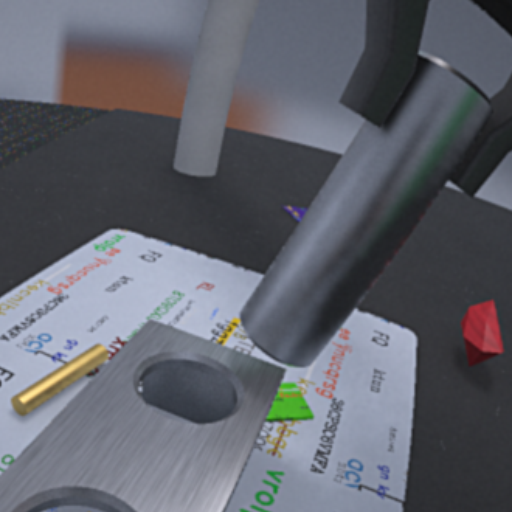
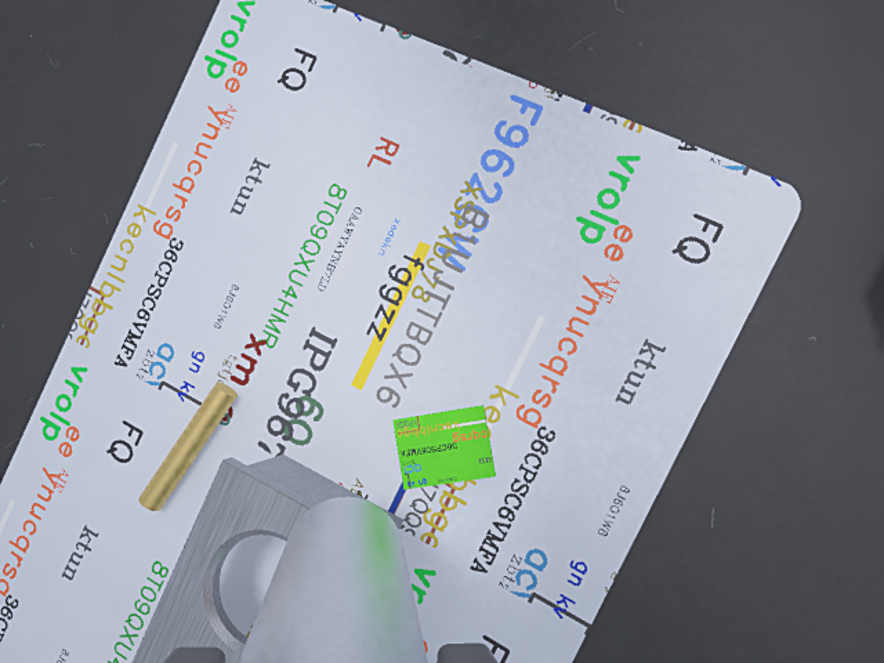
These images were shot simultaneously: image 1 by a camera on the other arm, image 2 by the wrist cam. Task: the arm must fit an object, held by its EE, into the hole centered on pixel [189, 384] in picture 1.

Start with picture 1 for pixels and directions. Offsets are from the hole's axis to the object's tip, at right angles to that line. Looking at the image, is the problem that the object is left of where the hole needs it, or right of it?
It's right of it.
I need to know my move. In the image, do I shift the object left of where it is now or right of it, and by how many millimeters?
Left of it, 24.3 mm
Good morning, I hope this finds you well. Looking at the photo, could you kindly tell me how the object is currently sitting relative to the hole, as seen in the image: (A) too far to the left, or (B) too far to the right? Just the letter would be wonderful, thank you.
B
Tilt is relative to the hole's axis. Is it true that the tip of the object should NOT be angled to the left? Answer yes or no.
yes
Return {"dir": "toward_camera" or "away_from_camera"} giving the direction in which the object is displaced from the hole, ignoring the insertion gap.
{"dir": "away_from_camera"}
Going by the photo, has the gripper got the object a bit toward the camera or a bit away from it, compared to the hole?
A bit away from the camera, 24.5 mm.
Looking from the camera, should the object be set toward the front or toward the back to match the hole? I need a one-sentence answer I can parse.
It should be set toward the front.
